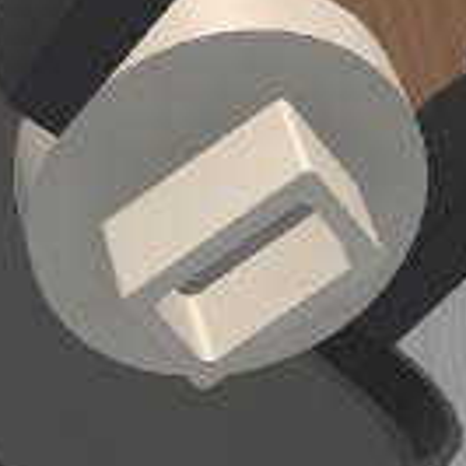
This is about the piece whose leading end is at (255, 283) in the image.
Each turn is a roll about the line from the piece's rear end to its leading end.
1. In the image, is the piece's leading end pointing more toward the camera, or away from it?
toward
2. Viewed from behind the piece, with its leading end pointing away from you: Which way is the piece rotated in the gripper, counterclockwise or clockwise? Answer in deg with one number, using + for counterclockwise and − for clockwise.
14
